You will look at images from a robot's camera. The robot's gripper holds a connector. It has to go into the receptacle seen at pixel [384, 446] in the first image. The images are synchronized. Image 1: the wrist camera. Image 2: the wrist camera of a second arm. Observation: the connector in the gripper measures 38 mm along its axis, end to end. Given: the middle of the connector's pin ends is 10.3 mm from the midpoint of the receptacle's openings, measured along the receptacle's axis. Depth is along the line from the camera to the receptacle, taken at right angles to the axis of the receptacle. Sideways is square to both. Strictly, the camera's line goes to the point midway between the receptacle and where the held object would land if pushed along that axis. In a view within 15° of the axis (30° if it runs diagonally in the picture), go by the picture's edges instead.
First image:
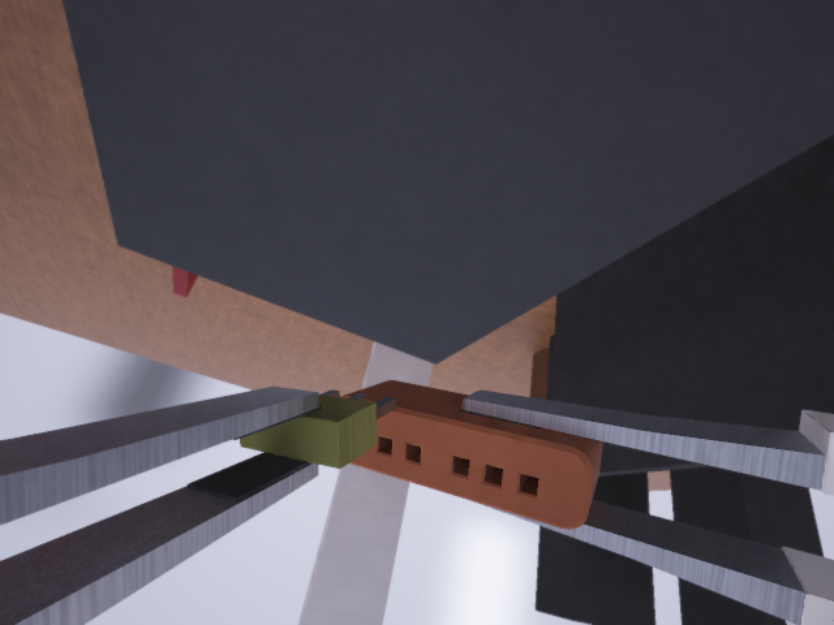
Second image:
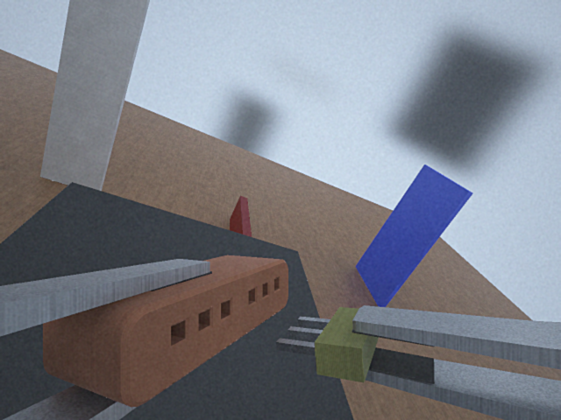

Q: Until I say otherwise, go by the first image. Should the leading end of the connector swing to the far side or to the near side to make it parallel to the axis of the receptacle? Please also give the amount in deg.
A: Far side, 2°
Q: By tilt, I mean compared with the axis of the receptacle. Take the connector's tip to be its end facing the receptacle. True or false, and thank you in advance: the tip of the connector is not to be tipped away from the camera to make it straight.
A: False
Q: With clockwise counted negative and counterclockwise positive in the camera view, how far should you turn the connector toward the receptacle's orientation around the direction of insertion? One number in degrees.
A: -4°
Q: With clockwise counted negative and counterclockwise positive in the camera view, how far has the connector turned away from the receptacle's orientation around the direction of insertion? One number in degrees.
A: +4°
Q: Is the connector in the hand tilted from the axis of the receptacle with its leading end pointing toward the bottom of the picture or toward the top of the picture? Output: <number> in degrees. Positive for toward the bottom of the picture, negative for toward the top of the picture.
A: -3
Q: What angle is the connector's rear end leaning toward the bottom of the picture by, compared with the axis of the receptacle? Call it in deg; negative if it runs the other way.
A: +3
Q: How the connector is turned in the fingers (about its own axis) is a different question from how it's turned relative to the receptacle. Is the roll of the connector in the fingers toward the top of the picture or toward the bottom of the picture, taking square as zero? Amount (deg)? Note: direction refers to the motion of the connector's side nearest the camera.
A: 0°
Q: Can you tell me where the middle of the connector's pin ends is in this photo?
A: (362, 398)
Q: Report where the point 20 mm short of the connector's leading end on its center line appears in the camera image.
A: (326, 415)
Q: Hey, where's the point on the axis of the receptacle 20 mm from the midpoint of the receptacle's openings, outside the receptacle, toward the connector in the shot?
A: (353, 464)
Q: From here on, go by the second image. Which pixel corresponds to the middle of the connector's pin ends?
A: (289, 331)
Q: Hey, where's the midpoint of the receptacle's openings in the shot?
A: (266, 290)
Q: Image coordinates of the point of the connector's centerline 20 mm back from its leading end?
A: (330, 336)
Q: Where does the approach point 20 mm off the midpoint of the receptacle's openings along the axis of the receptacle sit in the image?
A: (305, 295)
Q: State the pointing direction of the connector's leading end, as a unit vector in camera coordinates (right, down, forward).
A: [-0.91, 0.06, 0.42]
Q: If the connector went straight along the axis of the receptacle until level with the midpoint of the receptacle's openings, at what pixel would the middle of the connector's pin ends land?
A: (270, 328)
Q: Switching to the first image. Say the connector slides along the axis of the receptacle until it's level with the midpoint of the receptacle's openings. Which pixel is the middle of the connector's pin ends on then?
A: (378, 392)
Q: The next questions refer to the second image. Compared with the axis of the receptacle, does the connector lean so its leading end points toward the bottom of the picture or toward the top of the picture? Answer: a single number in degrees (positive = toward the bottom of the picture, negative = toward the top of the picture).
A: +3
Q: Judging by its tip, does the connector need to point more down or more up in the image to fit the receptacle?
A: up
